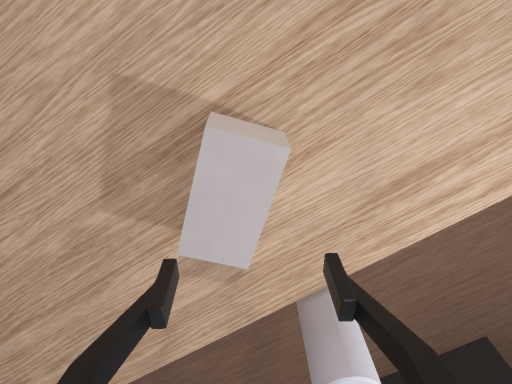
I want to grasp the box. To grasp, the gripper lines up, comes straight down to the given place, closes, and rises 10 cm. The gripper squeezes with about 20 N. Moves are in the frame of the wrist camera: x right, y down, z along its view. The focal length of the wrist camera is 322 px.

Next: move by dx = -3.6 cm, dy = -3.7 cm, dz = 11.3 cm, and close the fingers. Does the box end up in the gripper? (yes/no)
no
